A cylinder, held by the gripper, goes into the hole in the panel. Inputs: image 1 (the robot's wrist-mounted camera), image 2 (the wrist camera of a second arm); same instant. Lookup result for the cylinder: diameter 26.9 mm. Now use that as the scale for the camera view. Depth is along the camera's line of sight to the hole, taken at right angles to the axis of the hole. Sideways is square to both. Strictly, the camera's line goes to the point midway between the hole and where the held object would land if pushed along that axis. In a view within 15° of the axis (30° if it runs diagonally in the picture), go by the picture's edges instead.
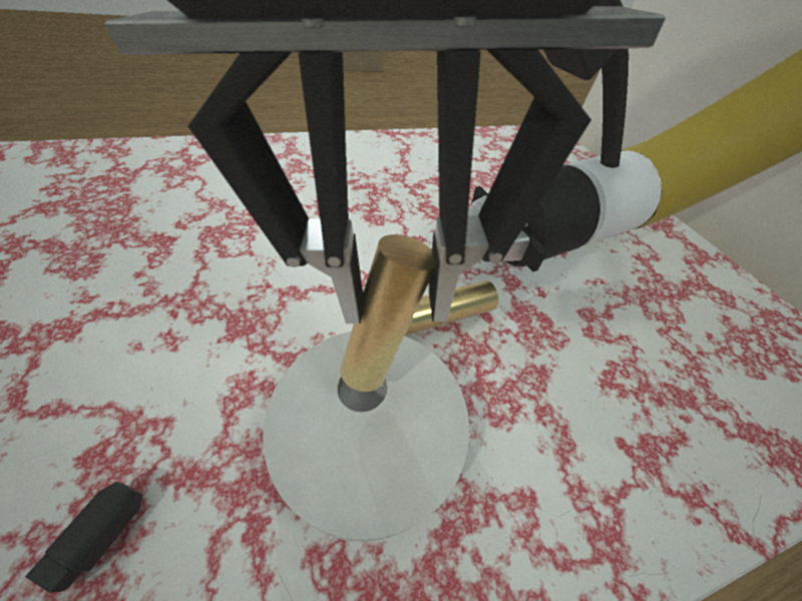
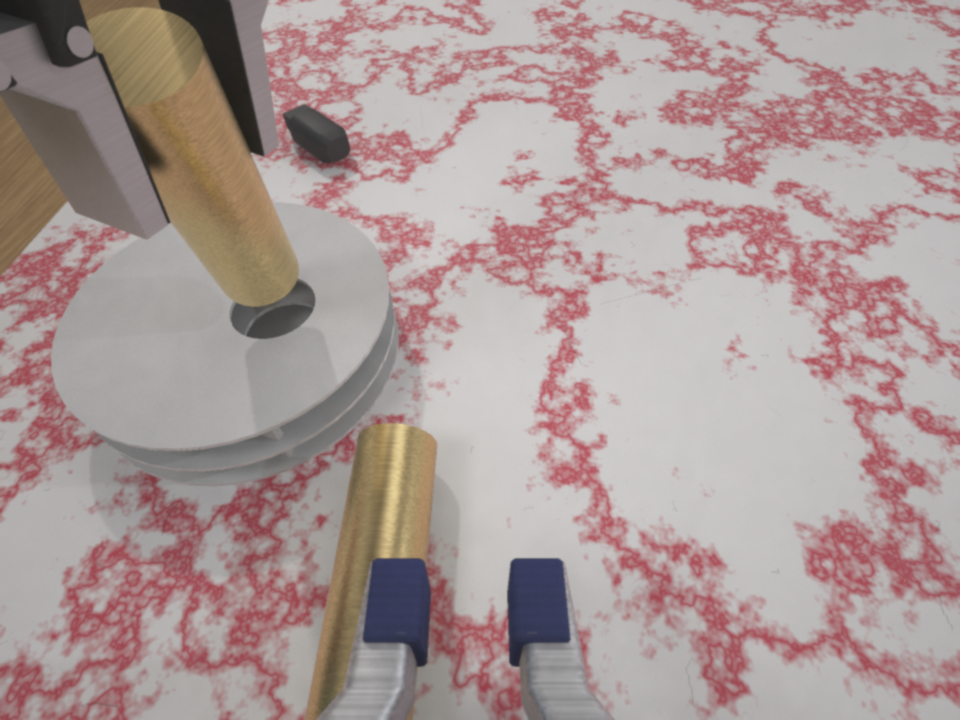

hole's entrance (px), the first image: (362, 387)
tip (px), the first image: (362, 371)
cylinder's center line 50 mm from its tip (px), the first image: (386, 310)
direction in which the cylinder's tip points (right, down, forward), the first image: [-0.30, 0.74, 0.60]
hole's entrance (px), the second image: (272, 306)
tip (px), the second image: (258, 271)
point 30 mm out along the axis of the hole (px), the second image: (243, 244)
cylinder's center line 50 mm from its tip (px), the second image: (201, 173)
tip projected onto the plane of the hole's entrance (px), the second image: (276, 307)
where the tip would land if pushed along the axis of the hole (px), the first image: (362, 384)

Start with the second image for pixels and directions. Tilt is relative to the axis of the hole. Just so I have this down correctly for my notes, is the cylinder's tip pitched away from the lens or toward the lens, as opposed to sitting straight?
Away

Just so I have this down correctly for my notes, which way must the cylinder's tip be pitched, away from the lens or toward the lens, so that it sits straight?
Toward

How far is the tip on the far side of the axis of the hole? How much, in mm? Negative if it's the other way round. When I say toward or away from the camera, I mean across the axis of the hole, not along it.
-1.2

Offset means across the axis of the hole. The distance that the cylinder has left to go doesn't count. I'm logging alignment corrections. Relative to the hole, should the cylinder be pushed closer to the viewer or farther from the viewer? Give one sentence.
It should be pushed farther from the viewer.
